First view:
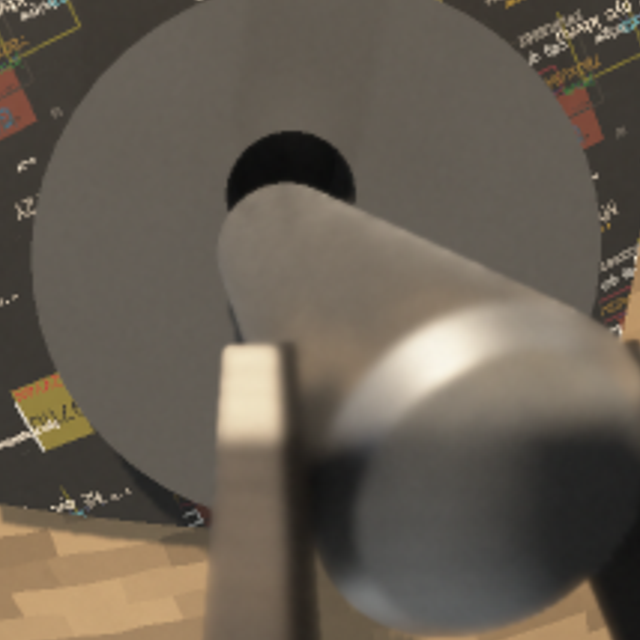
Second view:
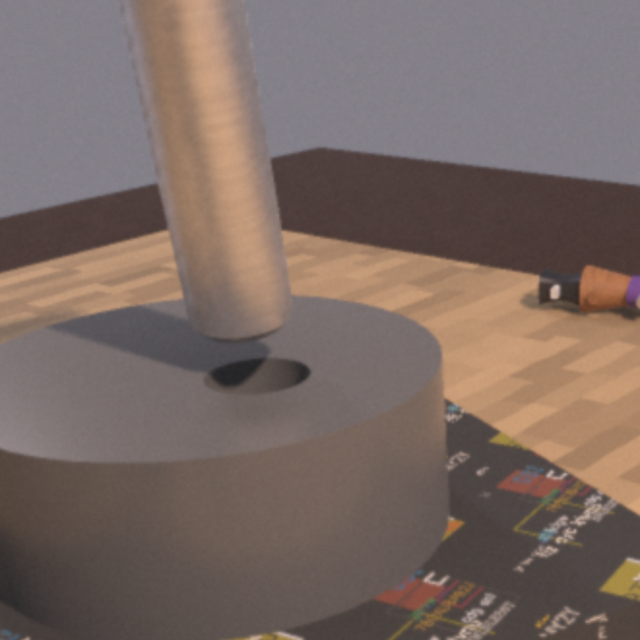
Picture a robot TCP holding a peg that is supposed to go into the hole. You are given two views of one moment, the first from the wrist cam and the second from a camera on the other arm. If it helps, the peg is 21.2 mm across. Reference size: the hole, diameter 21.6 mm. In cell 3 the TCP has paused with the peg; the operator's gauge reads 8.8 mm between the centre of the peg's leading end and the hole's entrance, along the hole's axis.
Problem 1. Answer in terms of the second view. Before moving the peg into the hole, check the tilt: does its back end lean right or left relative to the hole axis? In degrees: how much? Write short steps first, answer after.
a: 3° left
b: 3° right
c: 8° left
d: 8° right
Leading end at (243, 323)
50 mm back along its center line: (193, 64)
If it were straight, that would be at (208, 56)
The difference has a component of 14.9 px left
At about 5.66 px/mm, that's 14.9 / 5.66 = 2.6 mm
Its back end leans asin(2.6 / 50) = 3° that way, so its leading end points right
Answer: a

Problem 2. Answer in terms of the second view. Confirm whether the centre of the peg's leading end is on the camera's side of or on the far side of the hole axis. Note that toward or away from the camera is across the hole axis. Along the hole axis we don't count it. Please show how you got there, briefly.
Leading end at (243, 323), hole at (257, 375)
Gap along the axis ≈ 8.8 mm
Pushed straight in, it lands at (248, 365)
Its miss has a component of 11.3 px away from the camera
Scale that way ≈ 1.62 px/mm
Offset = 11.3 / 1.62 = 7.0 mm
Answer: Far side

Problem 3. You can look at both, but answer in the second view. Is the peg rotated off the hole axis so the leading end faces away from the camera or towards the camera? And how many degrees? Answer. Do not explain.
7° away

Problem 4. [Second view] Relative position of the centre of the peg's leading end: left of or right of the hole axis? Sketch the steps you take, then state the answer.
Leading end at (243, 323), hole at (257, 375)
Gap along the axis ≈ 8.8 mm
Pushed straight in, it lands at (248, 365)
Its miss has a component of 7.3 px left
Scale that way ≈ 4.94 px/mm
Offset = 7.3 / 4.94 = 1.5 mm
Answer: Left
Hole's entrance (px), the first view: (291, 195)
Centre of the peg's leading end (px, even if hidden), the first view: (284, 249)
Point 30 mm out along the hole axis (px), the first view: (302, 239)
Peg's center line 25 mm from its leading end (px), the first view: (312, 280)
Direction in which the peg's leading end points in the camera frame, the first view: [-0.08, -0.09, 0.99]
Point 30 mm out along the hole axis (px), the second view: (238, 225)
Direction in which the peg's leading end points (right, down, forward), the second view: [0.05, 0.79, 0.61]
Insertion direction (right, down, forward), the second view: [0.02, 0.87, 0.50]
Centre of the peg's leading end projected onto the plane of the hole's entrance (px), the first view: (281, 236)

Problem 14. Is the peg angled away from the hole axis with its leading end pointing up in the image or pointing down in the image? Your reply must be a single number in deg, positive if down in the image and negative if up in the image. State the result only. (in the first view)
+6

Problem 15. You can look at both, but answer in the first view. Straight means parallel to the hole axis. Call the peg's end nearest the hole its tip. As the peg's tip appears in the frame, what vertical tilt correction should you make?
Tip tilted up
